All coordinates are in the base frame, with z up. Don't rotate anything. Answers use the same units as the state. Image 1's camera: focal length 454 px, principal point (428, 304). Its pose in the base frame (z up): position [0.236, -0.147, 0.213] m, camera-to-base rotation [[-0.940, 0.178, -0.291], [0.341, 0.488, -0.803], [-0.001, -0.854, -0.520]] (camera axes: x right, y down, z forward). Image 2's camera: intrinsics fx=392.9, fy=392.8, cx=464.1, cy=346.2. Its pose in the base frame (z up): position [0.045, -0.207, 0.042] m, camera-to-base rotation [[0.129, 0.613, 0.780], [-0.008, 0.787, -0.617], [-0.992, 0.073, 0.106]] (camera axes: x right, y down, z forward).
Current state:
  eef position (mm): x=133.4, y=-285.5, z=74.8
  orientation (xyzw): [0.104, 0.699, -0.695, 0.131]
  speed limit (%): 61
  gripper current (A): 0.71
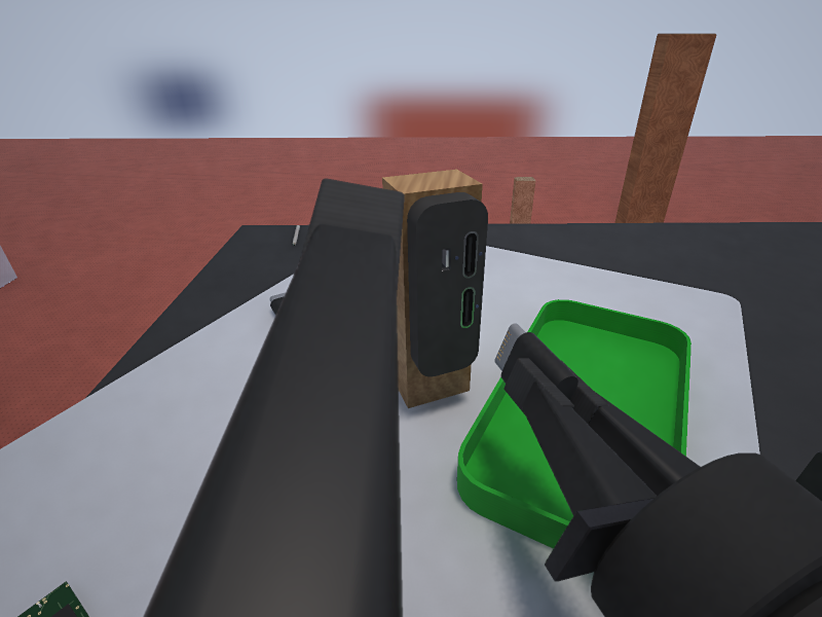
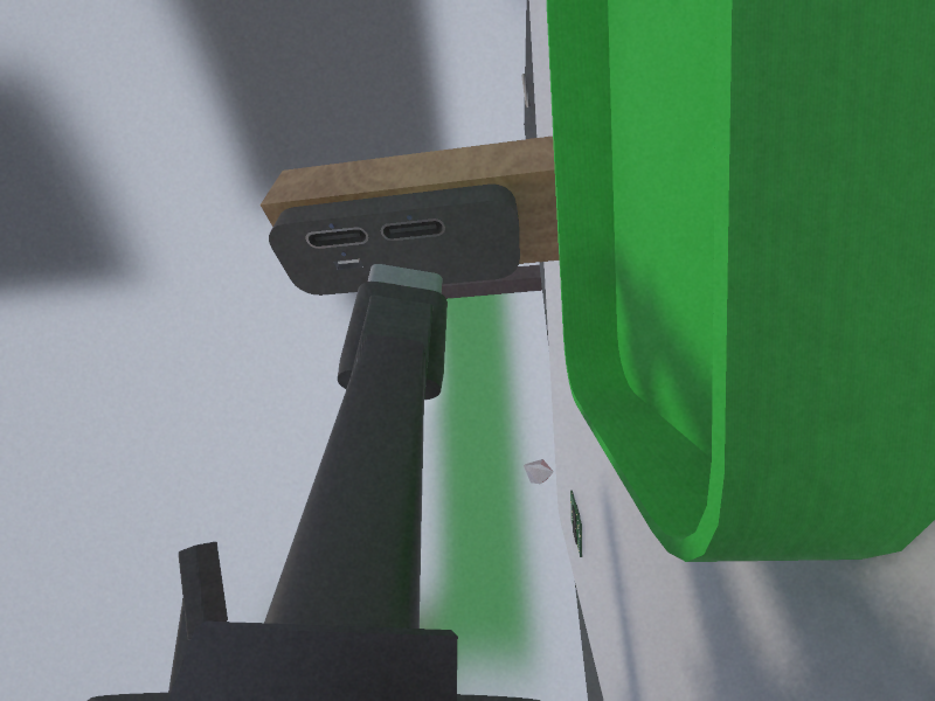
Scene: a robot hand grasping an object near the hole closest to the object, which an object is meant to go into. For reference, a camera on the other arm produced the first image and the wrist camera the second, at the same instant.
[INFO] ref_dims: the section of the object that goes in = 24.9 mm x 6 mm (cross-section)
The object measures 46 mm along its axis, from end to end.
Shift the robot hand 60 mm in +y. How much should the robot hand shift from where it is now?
x=0.0, y=60.0, z=0.0

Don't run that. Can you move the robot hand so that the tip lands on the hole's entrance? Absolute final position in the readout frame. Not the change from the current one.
x=139.6, y=-320.4, z=77.4
